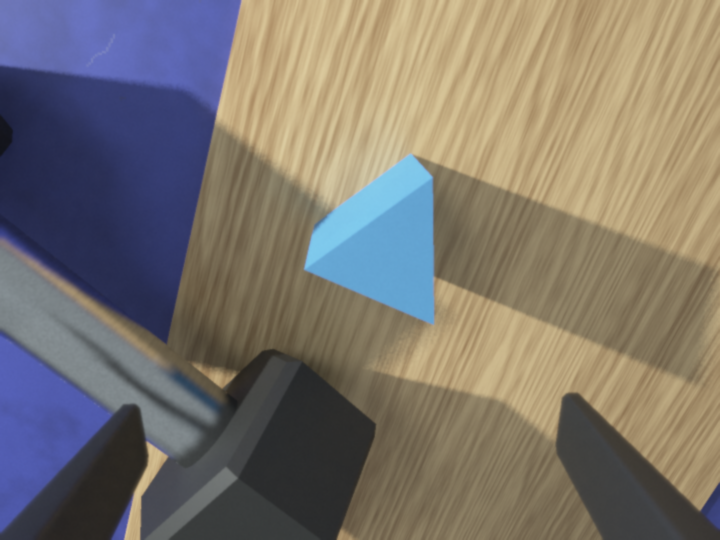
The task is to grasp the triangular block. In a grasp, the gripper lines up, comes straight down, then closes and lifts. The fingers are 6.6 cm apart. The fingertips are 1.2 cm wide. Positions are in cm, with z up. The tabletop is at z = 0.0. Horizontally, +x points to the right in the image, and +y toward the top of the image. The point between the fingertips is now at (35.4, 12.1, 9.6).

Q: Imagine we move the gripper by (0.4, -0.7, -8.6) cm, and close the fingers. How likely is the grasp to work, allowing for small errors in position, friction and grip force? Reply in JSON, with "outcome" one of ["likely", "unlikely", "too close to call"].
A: {"outcome": "too close to call"}

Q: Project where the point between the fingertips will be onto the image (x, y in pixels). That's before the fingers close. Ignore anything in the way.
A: (360, 279)

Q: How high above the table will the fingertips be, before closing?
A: 1.0 cm
